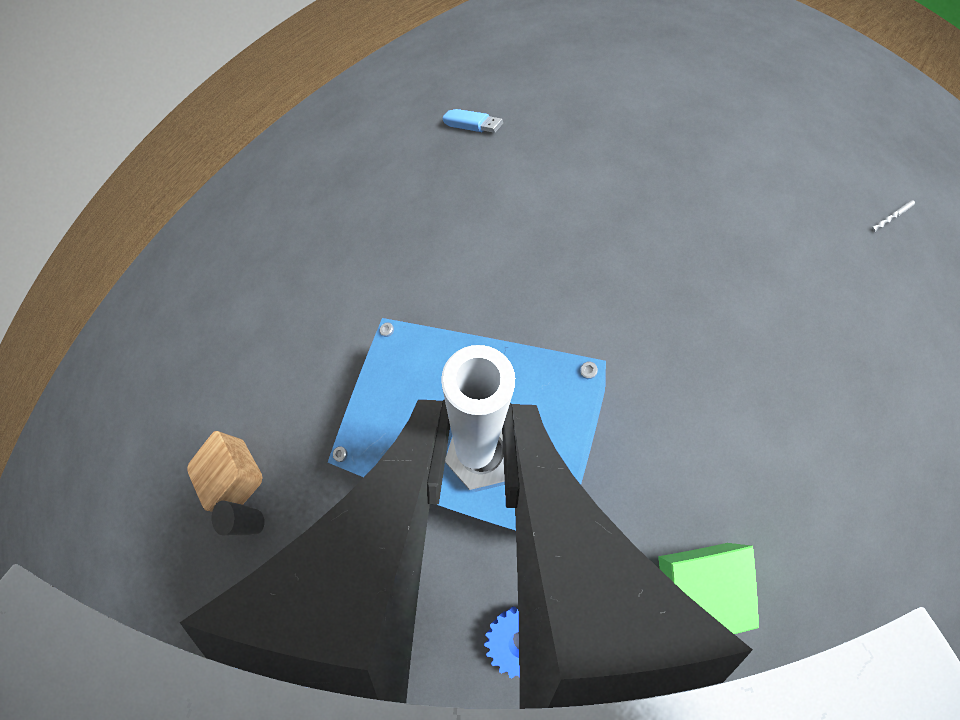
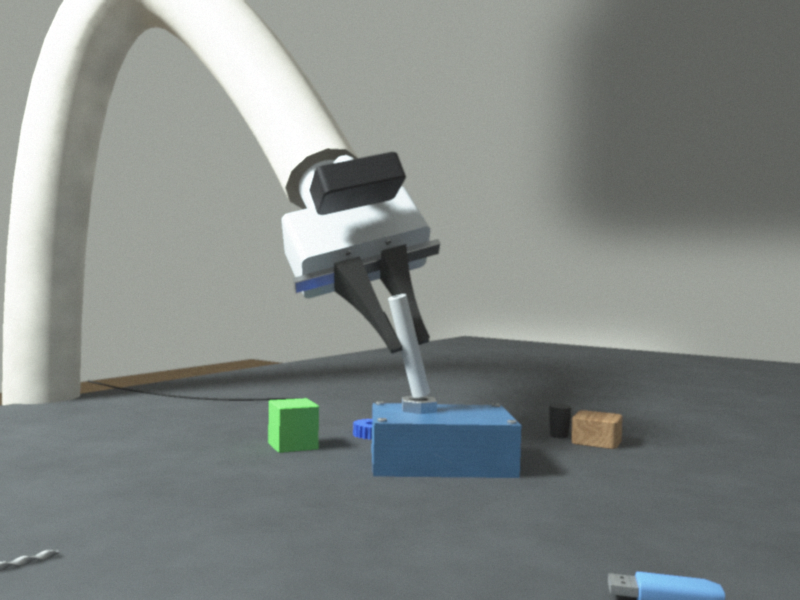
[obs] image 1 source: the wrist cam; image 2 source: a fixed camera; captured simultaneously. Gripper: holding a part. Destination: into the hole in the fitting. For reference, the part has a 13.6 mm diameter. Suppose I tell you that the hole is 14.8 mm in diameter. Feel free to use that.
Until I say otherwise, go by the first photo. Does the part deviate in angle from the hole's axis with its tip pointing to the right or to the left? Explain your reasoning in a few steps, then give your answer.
Tip at (475, 449)
50 mm back along its center line: (476, 414)
If it were straight, that would be at (420, 414)
The difference has a component of 54.1 px to the right
At about 3.88 px/mm, that's 54.1 / 3.88 = 13.9 mm
Its rear end leans asin(13.9 / 50) = 16° that way, so its tip points to the left
=> Left
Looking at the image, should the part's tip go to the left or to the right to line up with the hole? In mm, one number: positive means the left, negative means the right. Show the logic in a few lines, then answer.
Tip at (475, 449), hole at (481, 451)
Gap along the axis ≈ 3.5 mm
Pushed straight in, it lands at (477, 451)
Its miss has a component of 3.7 px to the left
Scale that way ≈ 2.69 px/mm
Offset = 3.7 / 2.69 = 1.4 mm
=> -1.4
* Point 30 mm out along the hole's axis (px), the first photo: (455, 434)
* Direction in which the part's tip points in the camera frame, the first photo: [-0.02, 0.37, 0.93]
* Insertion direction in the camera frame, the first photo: [0.26, 0.36, 0.90]
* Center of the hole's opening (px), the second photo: (419, 398)
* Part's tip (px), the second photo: (421, 394)
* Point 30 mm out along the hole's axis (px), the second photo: (420, 359)
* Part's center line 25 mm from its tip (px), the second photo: (413, 362)
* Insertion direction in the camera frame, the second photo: [-0.03, 1.00, 0.04]
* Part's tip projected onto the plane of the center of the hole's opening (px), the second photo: (421, 398)
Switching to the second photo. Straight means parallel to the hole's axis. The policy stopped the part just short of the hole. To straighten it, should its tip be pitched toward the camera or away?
Its tip should be pitched toward the camera.
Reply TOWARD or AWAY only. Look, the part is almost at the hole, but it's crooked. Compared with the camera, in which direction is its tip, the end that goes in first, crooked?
AWAY
